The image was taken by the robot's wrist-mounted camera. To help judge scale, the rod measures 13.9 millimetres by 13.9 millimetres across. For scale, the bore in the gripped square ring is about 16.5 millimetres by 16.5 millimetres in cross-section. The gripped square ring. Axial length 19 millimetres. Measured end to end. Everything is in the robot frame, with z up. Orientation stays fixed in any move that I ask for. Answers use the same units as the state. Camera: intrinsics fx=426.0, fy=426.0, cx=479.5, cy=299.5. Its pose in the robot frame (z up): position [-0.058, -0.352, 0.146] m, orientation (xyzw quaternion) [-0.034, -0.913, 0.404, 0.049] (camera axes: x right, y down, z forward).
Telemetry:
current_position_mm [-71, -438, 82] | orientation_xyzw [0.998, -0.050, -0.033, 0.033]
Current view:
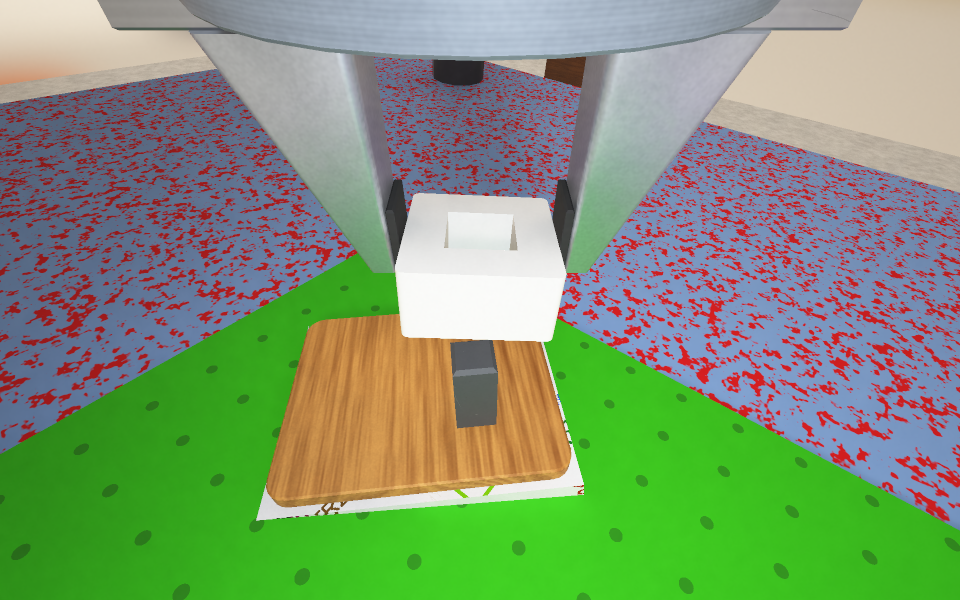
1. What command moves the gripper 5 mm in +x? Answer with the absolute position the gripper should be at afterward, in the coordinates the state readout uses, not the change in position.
[-66, -438, 82]

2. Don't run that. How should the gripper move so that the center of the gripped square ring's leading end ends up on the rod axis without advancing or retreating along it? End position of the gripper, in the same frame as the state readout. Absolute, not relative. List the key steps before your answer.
Now at [-71, -438, 82]
Move by [2, -2, 0]
x: -71 + 2 = -69
y: -438 - 2 = -440
z: 82 + 0 = 82
Answer: [-69, -440, 82]
